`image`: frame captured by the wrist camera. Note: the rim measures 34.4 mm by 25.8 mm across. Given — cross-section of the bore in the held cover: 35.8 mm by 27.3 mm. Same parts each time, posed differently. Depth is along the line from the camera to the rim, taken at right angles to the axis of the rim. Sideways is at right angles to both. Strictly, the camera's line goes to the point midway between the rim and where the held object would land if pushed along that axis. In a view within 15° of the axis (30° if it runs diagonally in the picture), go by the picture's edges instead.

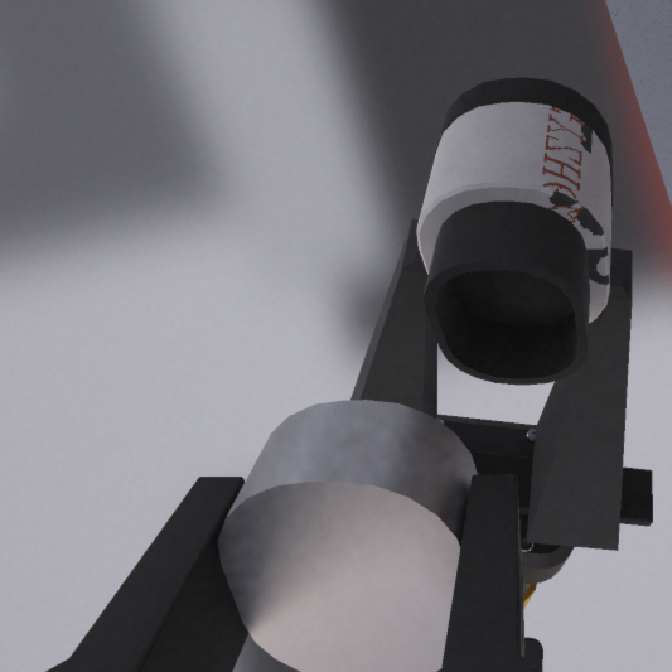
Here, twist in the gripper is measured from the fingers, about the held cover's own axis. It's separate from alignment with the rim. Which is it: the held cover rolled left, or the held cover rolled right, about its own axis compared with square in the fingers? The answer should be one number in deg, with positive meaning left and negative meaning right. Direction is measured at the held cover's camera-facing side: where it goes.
0

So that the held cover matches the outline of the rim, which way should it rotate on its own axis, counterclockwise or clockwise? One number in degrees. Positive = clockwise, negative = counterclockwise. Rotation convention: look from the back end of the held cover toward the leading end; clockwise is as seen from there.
-3

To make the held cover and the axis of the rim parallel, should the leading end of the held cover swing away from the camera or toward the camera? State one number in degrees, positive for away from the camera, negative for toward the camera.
-21
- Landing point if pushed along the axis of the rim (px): (415, 339)

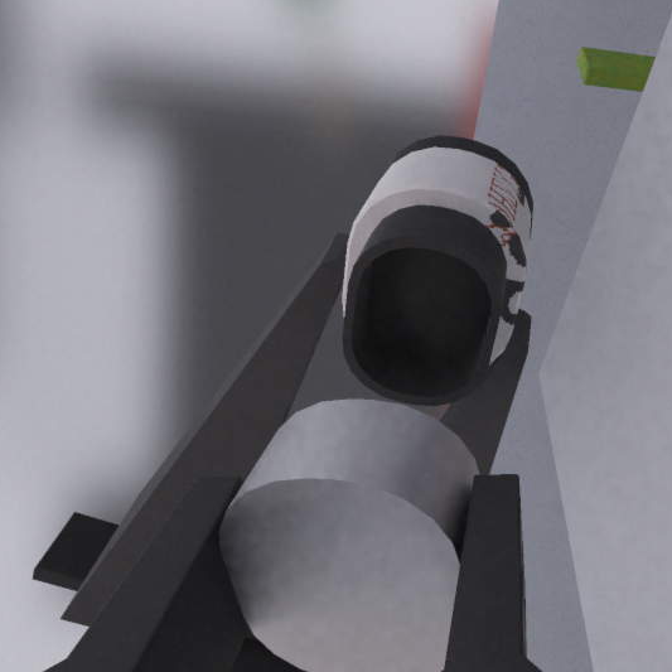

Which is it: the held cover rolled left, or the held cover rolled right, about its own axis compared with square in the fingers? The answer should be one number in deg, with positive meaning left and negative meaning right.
0

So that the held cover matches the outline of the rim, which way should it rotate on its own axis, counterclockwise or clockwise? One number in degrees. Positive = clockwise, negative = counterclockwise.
14
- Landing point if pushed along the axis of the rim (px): (417, 385)

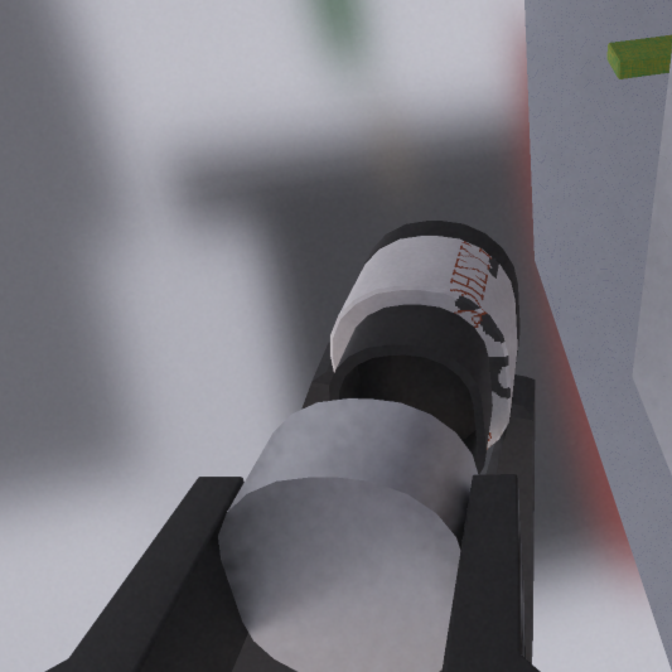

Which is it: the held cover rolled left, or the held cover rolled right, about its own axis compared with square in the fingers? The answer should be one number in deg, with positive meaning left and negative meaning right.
0

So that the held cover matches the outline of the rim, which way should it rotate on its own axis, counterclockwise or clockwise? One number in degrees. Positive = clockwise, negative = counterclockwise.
0

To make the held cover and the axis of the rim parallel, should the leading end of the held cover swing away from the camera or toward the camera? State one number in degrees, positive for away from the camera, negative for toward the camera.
-1
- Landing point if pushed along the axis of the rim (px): (405, 414)

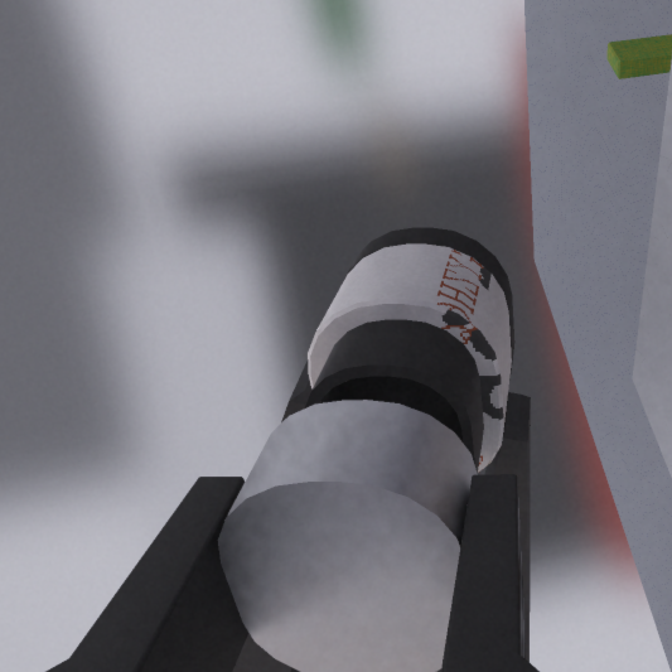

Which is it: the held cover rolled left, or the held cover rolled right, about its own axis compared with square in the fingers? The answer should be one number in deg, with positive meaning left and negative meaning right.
0

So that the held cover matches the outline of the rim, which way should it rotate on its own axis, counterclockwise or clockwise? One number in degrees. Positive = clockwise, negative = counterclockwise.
0

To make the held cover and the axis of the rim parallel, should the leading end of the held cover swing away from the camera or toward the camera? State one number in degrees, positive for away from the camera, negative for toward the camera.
0
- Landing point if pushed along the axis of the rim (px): (392, 453)

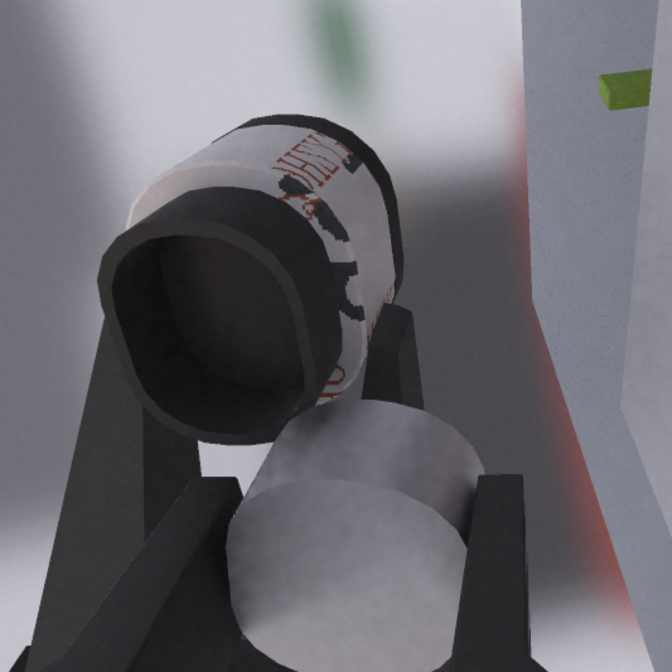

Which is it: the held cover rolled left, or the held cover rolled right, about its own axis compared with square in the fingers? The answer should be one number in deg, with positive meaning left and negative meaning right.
-10

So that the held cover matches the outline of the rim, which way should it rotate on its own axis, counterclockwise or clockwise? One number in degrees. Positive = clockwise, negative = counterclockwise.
-10

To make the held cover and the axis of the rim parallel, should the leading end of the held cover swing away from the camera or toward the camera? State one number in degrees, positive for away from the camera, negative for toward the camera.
3
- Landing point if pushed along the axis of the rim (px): (381, 494)

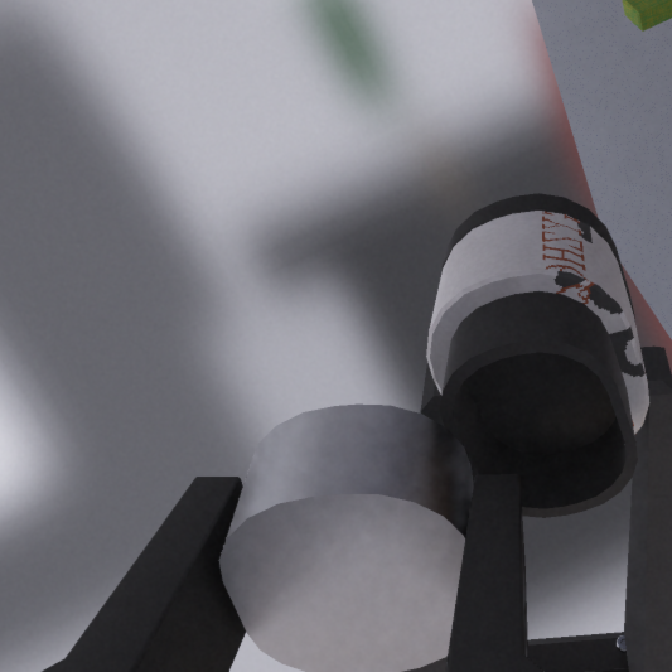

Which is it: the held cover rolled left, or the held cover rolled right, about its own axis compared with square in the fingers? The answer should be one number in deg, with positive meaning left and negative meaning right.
0

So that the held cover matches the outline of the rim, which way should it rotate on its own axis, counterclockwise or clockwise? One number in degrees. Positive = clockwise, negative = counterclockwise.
-16

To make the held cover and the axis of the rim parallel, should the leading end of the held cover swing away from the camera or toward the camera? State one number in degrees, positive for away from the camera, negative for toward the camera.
2
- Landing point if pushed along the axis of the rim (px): (375, 480)

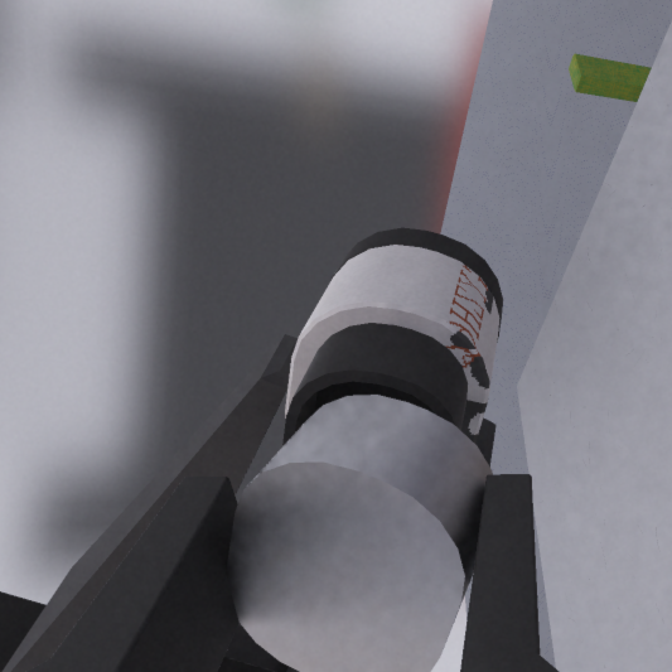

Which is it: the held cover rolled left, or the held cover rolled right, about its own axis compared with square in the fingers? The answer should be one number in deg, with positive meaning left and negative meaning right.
-19

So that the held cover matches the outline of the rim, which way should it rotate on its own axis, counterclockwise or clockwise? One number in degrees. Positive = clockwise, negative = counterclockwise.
-2

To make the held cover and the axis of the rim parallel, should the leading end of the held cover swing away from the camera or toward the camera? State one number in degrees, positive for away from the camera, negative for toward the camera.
-2
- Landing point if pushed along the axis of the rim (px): (399, 468)

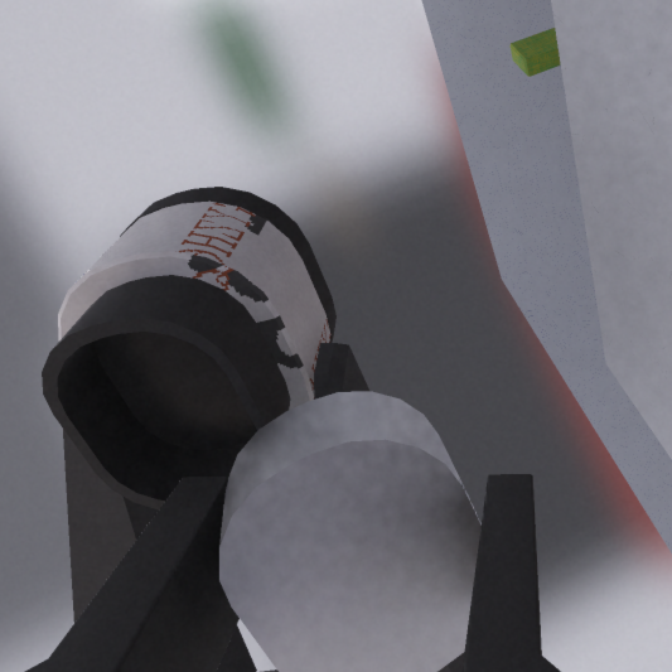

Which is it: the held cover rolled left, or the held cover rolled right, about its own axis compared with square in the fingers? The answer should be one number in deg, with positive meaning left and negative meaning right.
19

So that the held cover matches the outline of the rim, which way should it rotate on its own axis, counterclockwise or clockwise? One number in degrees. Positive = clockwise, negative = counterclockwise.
5

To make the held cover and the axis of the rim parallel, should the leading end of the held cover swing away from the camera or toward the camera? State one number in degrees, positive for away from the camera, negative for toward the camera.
-15
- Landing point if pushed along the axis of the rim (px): (364, 472)
